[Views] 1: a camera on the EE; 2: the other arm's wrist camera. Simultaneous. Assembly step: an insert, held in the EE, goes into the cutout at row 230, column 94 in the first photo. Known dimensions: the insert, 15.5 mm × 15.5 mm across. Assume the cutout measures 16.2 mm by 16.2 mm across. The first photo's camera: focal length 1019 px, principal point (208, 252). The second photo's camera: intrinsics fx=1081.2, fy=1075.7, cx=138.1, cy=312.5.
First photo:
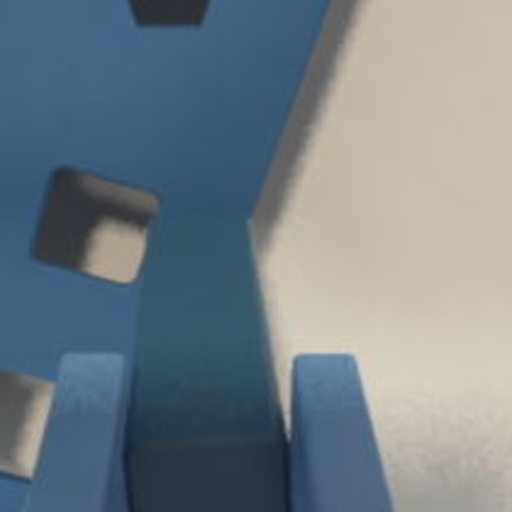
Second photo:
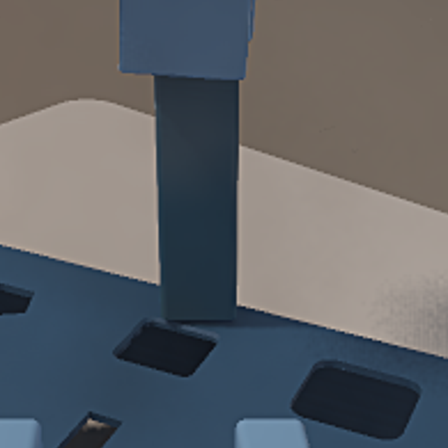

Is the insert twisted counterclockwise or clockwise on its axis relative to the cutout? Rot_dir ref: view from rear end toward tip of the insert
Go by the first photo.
counterclockwise
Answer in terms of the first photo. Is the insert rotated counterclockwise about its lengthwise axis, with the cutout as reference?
yes
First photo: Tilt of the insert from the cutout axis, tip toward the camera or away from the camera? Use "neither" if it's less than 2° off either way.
away
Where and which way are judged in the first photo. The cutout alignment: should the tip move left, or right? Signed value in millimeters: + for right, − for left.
-16.5
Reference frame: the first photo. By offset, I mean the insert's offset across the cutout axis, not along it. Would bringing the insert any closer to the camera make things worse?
No
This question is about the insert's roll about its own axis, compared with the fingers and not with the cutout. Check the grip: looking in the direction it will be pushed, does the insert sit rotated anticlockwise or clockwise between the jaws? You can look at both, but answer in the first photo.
It sits rotated anticlockwise between the jaws.
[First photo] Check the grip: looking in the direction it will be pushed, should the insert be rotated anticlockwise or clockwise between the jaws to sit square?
It should be rotated clockwise between the jaws.
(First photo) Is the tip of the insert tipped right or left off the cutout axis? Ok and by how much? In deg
left, 1°
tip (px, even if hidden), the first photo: (201, 261)
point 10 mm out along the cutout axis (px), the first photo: (87, 259)
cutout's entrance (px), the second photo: (167, 345)
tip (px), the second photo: (199, 304)
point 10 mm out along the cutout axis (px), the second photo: (169, 302)
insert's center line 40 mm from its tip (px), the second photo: (197, 122)
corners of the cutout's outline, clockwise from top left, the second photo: (148, 316), (221, 336), (188, 376), (112, 355)
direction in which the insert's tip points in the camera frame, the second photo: [0.04, 0.87, 0.49]
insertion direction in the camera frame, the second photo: [-0.02, 0.86, 0.52]
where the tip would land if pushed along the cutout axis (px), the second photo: (199, 306)
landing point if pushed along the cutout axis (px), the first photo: (201, 259)
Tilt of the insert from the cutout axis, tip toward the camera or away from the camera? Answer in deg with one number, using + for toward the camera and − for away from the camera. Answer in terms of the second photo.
1
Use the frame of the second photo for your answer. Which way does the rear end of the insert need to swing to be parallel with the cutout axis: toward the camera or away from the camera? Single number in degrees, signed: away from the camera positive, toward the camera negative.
-1
